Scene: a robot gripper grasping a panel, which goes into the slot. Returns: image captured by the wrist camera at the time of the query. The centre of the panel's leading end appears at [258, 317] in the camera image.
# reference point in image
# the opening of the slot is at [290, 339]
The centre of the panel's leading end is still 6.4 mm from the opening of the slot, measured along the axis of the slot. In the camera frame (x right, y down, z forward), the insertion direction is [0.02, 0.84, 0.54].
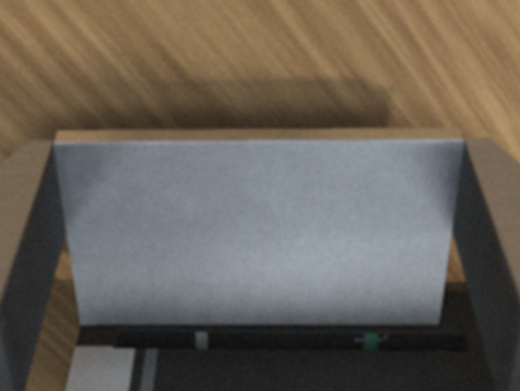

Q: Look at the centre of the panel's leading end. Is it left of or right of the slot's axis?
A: left

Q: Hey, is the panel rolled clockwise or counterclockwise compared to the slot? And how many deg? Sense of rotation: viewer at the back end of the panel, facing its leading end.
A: counterclockwise, 1°

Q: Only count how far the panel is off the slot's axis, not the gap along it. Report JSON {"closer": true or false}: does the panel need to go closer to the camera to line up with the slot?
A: {"closer": false}

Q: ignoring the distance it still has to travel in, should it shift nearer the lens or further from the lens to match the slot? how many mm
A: further from the lens, 1.3 mm

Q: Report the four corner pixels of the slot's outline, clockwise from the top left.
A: [119, 329], [463, 332], [467, 350], [115, 346]

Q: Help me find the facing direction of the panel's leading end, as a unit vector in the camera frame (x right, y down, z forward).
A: [0.02, 0.84, 0.54]

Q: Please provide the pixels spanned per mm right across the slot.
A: 5.9

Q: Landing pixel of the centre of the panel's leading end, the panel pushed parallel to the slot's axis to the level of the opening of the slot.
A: [258, 345]

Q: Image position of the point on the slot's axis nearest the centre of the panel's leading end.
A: [291, 312]
